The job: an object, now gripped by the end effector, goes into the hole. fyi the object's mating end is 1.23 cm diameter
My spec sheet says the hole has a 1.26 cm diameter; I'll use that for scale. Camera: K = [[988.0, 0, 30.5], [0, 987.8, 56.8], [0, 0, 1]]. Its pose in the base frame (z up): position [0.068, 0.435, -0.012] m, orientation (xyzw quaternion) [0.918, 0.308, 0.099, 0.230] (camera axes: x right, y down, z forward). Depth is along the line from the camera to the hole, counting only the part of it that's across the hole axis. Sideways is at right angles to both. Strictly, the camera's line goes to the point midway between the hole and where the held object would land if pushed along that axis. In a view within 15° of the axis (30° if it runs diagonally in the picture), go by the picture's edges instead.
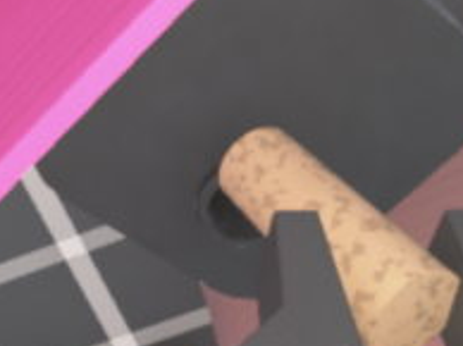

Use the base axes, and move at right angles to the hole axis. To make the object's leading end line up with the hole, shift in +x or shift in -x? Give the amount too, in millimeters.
+x, 7.9 mm

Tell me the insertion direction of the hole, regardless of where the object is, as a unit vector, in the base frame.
[0.00, 0.00, -1.00]

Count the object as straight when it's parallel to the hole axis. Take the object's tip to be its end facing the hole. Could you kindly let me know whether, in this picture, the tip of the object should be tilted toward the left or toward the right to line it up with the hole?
The tip should be tilted toward the right.

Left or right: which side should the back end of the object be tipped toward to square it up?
Left

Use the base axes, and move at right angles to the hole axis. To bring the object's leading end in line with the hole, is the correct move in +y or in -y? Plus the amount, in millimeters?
-y, 7.7 mm

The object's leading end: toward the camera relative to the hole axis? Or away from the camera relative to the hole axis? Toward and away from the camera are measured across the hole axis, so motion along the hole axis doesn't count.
Toward

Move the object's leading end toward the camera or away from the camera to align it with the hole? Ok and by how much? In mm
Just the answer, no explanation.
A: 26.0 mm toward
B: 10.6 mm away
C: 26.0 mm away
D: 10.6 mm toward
B

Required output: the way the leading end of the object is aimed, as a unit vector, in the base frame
[-0.30, -0.20, -0.93]

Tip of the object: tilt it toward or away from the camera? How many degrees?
Away, 10°

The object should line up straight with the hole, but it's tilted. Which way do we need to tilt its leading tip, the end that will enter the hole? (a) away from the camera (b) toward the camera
a

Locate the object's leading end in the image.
(255, 163)

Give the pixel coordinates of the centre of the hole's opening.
(250, 206)

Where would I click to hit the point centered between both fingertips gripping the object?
(368, 244)

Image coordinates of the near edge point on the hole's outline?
(237, 175)

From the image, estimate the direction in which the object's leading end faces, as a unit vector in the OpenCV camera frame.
[-0.40, -0.47, 0.79]

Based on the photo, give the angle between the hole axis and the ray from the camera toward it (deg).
40°

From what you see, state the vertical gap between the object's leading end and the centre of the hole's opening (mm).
4.3 mm

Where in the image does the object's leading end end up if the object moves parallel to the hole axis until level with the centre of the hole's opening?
(247, 145)

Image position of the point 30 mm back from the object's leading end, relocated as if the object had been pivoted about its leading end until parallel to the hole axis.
(319, 317)

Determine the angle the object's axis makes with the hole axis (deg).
21°
